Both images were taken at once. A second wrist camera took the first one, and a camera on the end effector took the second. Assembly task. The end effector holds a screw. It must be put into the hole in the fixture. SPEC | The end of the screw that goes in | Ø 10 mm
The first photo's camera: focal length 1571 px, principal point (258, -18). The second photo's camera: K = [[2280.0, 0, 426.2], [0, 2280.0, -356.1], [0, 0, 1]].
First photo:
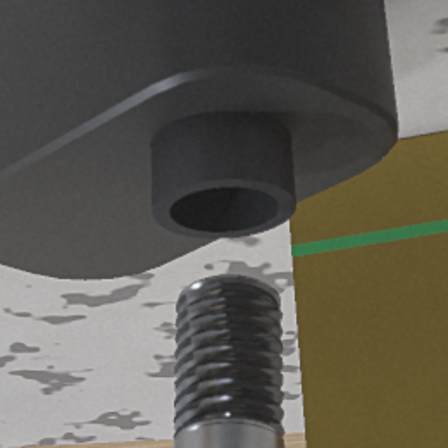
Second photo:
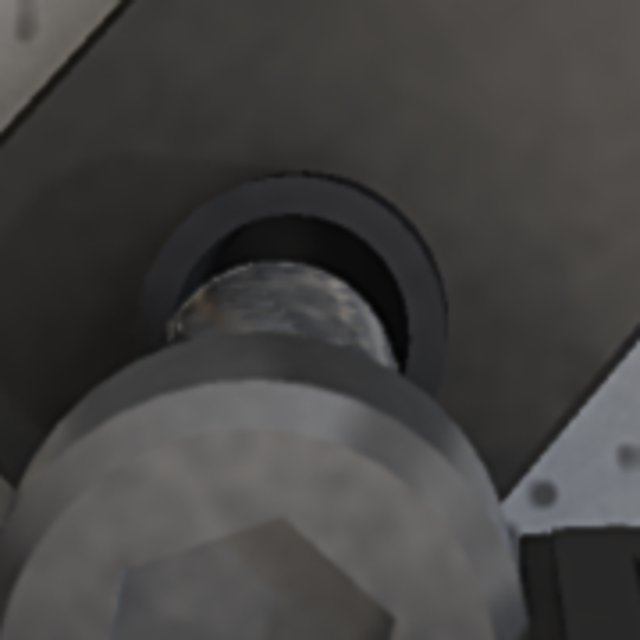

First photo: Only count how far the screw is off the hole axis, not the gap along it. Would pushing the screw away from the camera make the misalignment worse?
No
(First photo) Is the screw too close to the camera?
Yes.
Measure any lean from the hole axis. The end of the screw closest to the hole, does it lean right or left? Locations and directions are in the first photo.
It leans right.
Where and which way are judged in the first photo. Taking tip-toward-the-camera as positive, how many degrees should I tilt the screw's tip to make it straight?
9 degrees
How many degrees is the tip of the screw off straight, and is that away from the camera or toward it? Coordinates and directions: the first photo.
9°, away from the camera
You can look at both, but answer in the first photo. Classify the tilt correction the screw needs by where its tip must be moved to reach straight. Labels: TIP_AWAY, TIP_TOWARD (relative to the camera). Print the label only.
TIP_TOWARD
